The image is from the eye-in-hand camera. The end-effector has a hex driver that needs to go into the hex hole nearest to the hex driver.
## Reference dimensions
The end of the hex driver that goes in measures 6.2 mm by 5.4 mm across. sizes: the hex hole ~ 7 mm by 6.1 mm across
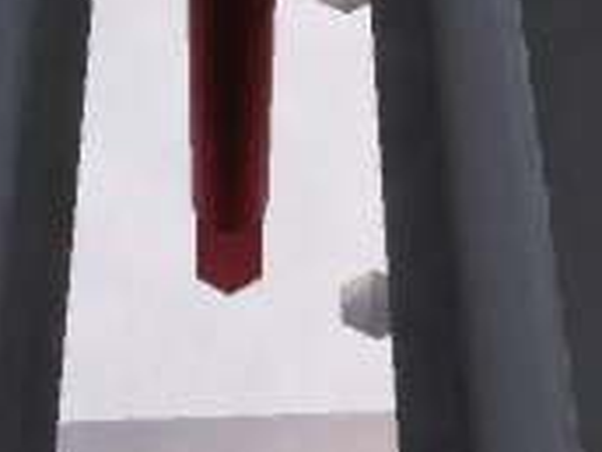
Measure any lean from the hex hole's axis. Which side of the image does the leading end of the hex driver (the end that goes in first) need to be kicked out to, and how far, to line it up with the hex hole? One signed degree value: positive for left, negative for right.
-3°
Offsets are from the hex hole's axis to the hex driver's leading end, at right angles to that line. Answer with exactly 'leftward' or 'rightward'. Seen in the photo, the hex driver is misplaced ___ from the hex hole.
leftward
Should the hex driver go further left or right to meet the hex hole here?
right
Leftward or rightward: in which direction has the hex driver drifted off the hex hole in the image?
Leftward
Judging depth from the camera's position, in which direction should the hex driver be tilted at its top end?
Away from the camera's position
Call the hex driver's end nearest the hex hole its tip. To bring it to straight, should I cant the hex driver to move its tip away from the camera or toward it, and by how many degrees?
Tip toward the camera, 6°
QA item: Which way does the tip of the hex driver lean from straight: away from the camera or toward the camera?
The tip leans 6° away from the camera.
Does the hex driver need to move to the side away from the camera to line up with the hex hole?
Yes
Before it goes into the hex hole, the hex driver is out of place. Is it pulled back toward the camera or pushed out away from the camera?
Pulled back
